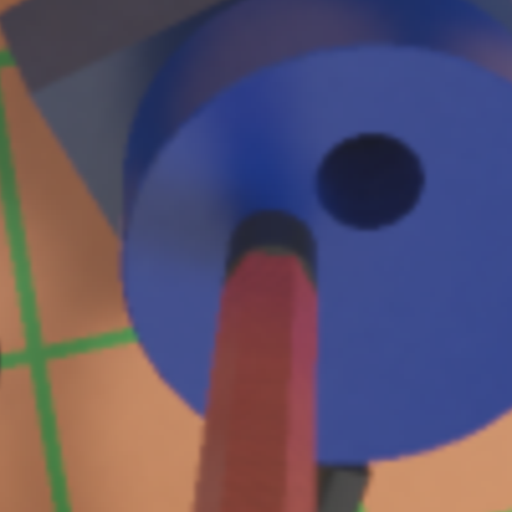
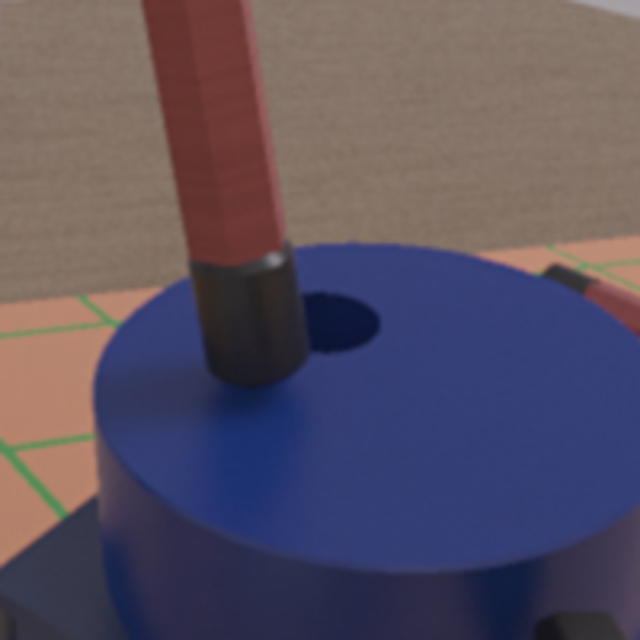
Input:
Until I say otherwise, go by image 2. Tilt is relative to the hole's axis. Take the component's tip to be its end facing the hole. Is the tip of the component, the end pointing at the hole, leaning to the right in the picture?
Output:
Yes

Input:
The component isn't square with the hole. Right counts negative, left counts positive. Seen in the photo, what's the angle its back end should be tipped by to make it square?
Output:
-8°

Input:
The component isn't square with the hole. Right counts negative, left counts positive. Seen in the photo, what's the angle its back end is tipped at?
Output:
8°

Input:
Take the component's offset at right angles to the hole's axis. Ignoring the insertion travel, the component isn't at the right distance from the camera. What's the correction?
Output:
Move it farther from the camera.

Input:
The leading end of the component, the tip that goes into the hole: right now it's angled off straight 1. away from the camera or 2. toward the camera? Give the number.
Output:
2

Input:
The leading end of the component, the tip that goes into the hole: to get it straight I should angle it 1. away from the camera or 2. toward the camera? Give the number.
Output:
1

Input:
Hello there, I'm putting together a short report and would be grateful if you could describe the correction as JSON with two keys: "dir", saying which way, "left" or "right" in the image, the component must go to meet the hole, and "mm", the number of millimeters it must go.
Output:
{"dir": "right", "mm": 6}

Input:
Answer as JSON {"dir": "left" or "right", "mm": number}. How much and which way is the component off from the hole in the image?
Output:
{"dir": "left", "mm": 6}

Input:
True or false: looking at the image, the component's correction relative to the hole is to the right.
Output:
True
